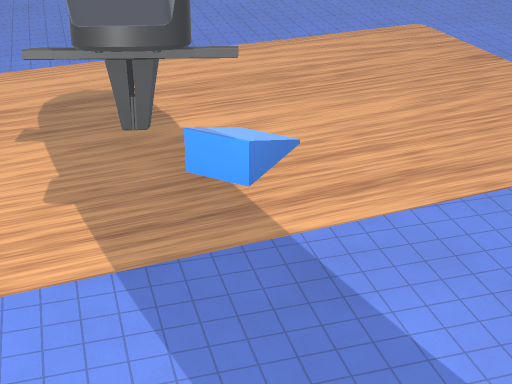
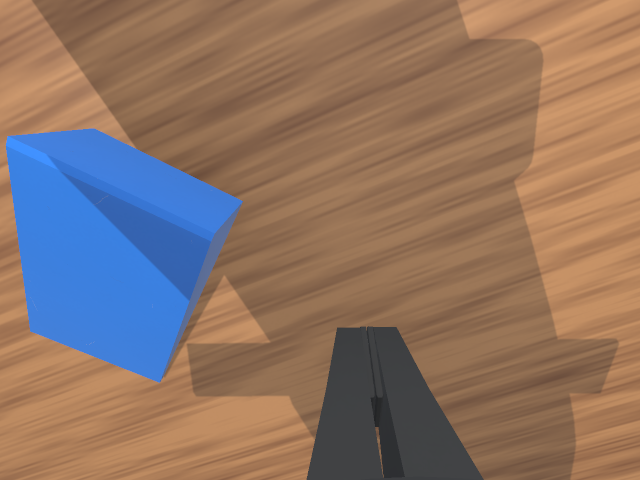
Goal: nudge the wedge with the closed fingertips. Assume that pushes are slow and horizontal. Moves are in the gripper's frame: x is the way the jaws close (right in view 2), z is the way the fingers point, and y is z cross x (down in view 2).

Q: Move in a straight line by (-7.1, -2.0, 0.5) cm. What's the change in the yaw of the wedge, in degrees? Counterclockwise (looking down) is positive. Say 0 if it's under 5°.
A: -29
